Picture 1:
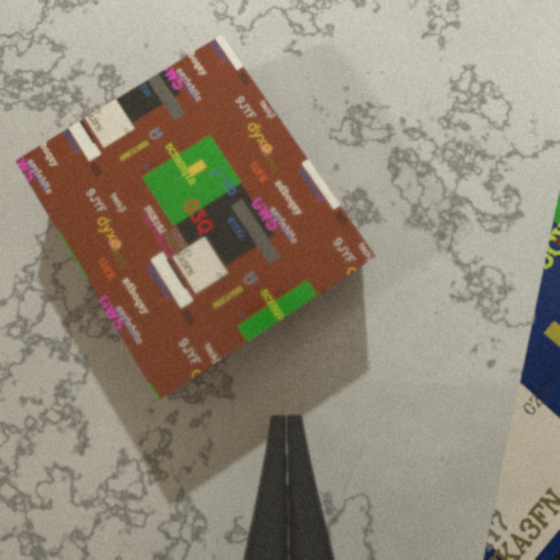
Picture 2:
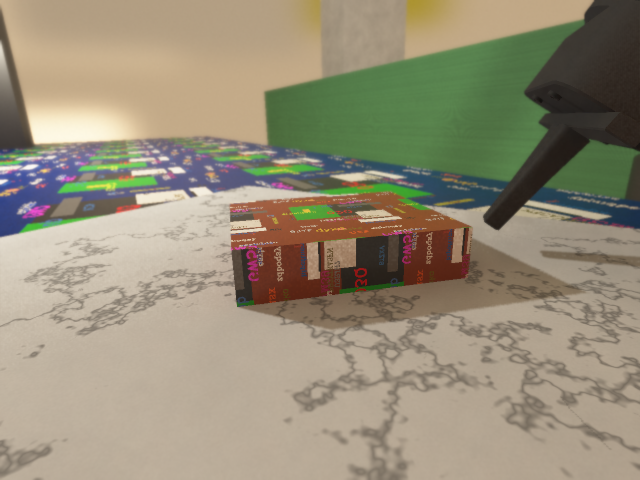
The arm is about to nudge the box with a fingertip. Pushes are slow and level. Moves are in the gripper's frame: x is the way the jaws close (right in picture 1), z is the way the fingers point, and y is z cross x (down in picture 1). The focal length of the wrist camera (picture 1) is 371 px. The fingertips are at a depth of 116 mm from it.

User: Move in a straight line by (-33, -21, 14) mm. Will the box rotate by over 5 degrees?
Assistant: Yes.
